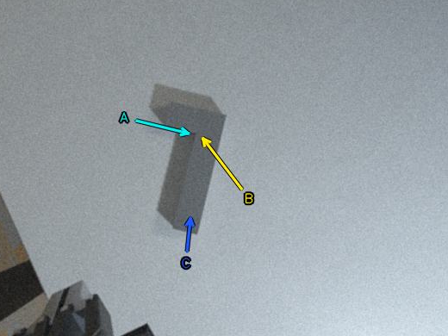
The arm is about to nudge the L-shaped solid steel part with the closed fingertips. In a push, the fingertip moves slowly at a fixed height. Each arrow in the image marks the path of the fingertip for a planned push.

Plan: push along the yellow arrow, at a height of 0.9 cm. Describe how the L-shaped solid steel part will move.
It slides, and turns counterclockwise by about 15° (seen from above).
